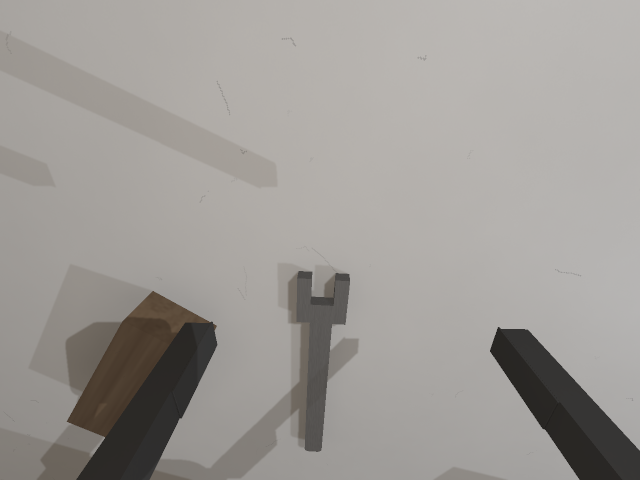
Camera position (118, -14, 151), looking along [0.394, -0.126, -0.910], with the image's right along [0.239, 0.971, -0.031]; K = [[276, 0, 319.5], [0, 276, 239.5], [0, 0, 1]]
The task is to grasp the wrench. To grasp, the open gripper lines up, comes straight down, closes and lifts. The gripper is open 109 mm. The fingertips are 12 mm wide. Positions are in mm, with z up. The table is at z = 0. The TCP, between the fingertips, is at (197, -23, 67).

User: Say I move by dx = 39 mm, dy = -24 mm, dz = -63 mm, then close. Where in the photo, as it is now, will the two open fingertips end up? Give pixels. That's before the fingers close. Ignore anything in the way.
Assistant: (240, 315) and (403, 318)

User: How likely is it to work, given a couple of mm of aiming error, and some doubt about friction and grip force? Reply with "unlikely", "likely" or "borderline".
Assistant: likely

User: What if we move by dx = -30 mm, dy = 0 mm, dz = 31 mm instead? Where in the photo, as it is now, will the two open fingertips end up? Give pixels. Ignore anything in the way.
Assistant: (124, 330) and (562, 339)

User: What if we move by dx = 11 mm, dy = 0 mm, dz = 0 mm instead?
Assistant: (226, 354) and (493, 360)

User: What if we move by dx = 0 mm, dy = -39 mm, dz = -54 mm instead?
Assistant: (188, 278) and (373, 281)

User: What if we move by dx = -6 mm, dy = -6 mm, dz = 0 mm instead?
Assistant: (195, 324) and (477, 330)

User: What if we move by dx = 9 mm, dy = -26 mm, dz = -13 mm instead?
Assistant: (181, 337) and (418, 342)

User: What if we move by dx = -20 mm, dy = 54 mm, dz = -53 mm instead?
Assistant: (333, 214) and (547, 216)
